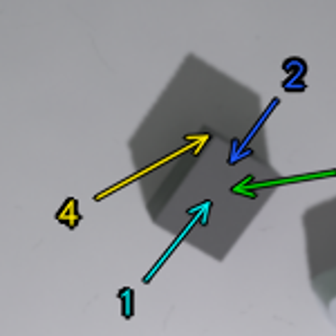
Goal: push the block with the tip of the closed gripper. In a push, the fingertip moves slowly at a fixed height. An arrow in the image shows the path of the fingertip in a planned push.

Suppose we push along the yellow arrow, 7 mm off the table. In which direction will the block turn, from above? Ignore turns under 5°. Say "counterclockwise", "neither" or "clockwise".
clockwise

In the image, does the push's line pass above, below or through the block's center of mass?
Above it

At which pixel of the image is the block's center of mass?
(212, 193)

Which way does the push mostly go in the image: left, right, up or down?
right

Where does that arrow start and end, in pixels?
From (96, 198) to (206, 136)
